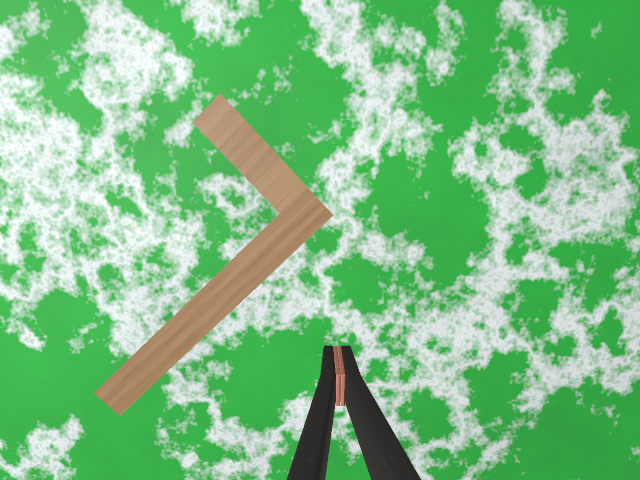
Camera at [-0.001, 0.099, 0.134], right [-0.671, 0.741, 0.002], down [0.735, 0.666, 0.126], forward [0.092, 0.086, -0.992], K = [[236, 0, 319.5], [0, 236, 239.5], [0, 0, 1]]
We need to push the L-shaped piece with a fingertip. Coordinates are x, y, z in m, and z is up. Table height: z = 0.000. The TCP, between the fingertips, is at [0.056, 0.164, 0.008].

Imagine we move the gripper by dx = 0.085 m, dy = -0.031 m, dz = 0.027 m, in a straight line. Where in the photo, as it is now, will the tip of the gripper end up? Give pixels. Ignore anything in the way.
[175, 475]

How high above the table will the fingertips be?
0.035 m

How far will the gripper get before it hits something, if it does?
All the way
